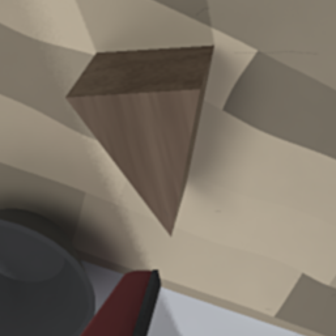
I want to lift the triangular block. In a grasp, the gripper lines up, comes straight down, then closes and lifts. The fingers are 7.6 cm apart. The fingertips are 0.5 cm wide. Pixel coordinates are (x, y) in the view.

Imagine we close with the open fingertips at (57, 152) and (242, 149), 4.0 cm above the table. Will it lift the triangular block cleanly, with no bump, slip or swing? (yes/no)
yes
